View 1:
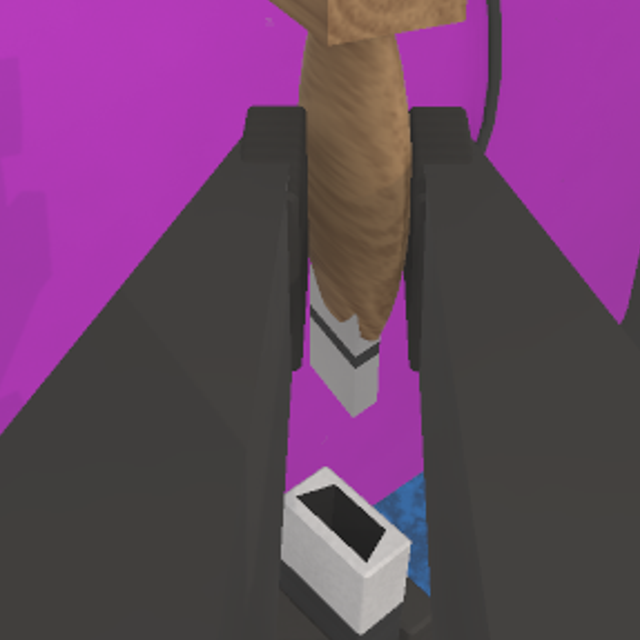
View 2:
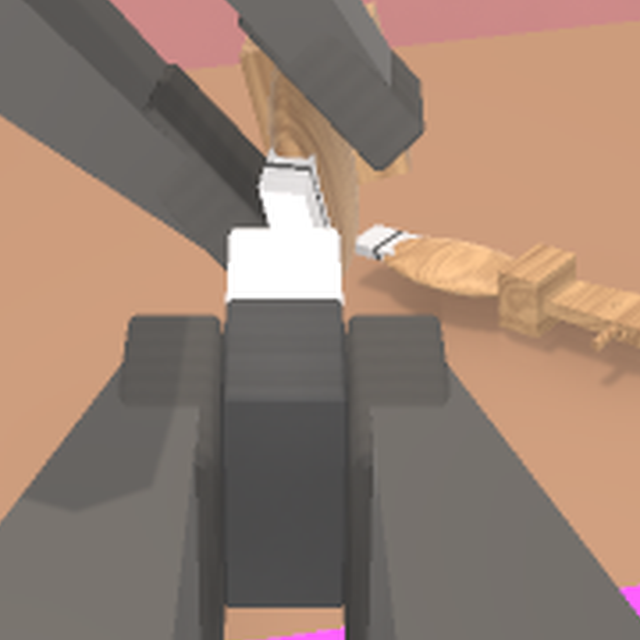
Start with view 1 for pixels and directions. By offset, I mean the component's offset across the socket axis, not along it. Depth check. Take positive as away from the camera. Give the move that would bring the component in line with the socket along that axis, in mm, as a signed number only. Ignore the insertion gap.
-2.3
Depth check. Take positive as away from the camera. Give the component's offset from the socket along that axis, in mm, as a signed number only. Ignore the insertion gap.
+2.3
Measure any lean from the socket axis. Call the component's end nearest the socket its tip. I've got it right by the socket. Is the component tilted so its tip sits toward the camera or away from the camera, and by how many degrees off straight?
Tip toward the camera, 8°
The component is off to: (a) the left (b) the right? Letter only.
a
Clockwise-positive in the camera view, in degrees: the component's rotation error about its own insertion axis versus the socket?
16°
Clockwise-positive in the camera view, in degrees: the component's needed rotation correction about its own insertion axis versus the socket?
-16°
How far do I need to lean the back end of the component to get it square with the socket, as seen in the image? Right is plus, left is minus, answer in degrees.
2°
